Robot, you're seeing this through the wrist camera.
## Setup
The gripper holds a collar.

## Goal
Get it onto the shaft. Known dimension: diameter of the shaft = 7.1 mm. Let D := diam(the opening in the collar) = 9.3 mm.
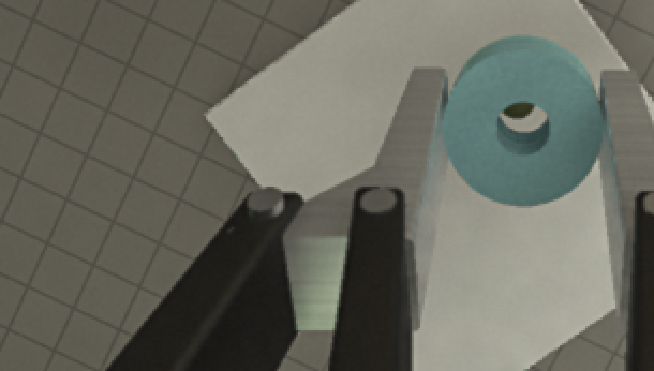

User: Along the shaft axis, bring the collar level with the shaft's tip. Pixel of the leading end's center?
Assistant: (524, 102)
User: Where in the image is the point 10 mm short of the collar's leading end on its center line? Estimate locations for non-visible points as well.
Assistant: (523, 125)
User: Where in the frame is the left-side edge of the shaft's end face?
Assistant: (498, 99)
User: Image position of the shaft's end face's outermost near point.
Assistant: (517, 82)
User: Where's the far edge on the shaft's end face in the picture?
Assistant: (515, 119)
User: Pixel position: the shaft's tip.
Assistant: (516, 100)
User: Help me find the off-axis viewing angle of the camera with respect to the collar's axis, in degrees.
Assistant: 17
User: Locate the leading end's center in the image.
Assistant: (523, 107)
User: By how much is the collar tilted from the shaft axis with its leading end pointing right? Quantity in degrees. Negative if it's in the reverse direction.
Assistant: 0
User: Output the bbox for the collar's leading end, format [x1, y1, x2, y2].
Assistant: [450, 35, 597, 179]
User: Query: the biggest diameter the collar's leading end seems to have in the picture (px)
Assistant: 147
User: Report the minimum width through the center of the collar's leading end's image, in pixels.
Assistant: 143
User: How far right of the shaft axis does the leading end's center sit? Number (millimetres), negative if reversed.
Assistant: 1
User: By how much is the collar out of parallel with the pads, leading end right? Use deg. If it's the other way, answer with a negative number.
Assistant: 0
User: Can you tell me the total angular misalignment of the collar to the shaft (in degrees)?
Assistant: 1
